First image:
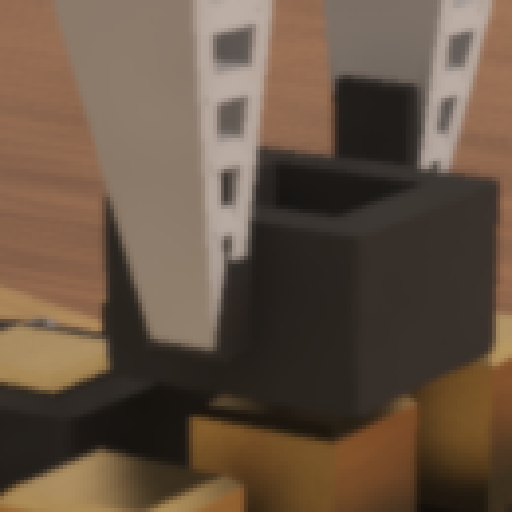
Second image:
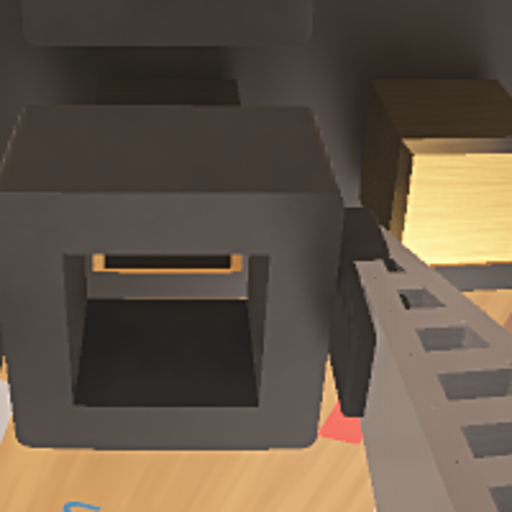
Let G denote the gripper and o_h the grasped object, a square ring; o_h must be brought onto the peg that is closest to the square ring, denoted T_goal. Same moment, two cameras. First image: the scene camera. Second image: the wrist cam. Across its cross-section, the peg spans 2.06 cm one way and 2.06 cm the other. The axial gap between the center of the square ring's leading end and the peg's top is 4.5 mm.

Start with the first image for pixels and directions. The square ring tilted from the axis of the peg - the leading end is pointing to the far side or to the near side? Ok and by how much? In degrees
0°
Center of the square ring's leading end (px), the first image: (304, 362)
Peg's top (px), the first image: (304, 397)
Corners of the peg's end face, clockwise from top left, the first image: (208, 403), (281, 371), (400, 392), (329, 425)
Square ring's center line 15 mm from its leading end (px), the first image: (304, 241)
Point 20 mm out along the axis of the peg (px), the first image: (306, 237)
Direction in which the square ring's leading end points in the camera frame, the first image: [-0.02, 0.90, 0.44]
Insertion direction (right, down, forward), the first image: [-0.02, 0.90, 0.44]
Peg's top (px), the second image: (167, 215)
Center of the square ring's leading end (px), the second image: (167, 232)
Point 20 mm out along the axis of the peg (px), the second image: (167, 305)
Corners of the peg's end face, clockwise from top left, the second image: (99, 156), (235, 156), (230, 269), (103, 268)
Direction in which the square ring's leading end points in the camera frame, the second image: [0.01, -0.37, 0.93]
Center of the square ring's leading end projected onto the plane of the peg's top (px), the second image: (167, 214)
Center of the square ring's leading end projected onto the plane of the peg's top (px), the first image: (304, 397)
